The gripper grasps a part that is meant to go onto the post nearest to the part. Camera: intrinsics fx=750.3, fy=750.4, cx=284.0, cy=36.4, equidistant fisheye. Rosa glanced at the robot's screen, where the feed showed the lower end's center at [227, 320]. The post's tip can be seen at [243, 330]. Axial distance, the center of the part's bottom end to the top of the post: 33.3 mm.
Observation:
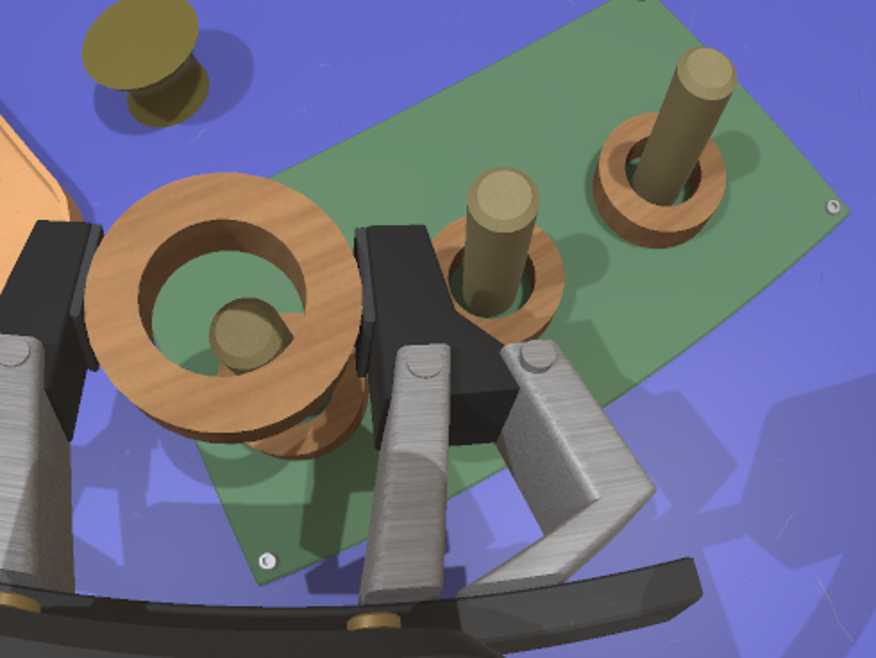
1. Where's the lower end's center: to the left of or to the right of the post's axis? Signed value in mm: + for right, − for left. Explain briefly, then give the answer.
Lower end at [227, 320], post at [243, 330]
Gap along the axis ≈ 33.3 mm
Pushed straight on, it lands at [271, 369]
Its miss has a component of 29.2 px right
Scale that way ≈ 4.99 px/mm
Offset = 29.2 / 4.99 = 5.9 mm
Answer: 5.9

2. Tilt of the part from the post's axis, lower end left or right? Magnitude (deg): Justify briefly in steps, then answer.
Lower end at [227, 320]
10 mm back along its center line: [222, 300]
If it were straight, that would be at [209, 300]
The difference has a component of 12.8 px right
At about 6.78 px/mm, that's 12.8 / 6.78 = 1.9 mm
Its back end leans asin(1.9 / 10) = 11° that way, so its lower end points left
Answer: 11° left

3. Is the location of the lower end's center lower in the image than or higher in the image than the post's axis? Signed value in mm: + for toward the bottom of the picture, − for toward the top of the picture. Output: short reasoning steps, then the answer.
Lower end at [227, 320], post at [243, 330]
Gap along the axis ≈ 33.3 mm
Pushed straight on, it lands at [271, 369]
Its miss has a component of 40.9 px toward the bottom of the picture
Scale that way ≈ 4.79 px/mm
Offset = 40.9 / 4.79 = 8.5 mm
Answer: 8.5
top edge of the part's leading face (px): [231, 207]
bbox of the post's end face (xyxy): [215, 303, 271, 357]
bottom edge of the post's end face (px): [242, 357]
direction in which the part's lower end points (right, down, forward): [0.00, 0.62, 0.79]
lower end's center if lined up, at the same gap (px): [194, 271]
